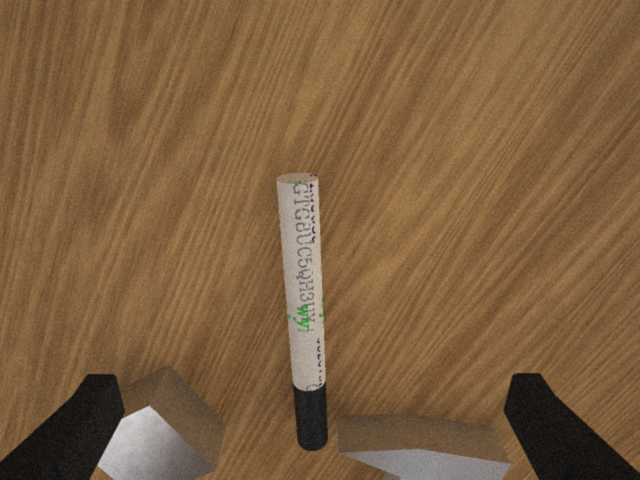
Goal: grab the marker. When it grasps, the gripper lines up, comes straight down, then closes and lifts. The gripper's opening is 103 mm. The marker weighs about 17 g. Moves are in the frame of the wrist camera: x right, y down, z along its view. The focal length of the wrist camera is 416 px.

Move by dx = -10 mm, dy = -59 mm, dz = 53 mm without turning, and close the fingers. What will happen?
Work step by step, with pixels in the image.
Open fingertips: [161, 193] and [422, 194]
Their height above the table: 7 mm
Way in: clear.
The fingers overlap it by 9 mm from their tips.
Width at the pads: 16 mm
Once gripped, the pads press on it head-on.
Weight: about 17 g
Center of mass: [306, 328], 64 mm horizontally from the middle of where it's gripped
The pads can hold that.
Answer: It's held firmly, and lifts cleanly.

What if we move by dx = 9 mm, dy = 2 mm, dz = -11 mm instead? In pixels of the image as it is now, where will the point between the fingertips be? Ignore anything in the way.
[353, 419]

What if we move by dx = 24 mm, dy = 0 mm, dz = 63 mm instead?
[375, 337]

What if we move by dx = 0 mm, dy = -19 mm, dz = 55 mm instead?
[316, 293]

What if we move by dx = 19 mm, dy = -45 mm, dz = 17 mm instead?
[376, 228]

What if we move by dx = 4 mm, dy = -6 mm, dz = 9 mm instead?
[328, 360]

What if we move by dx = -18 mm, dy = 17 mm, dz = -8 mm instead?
[241, 473]

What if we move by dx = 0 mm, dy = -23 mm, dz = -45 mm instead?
[311, 353]

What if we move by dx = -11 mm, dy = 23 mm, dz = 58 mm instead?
[290, 397]
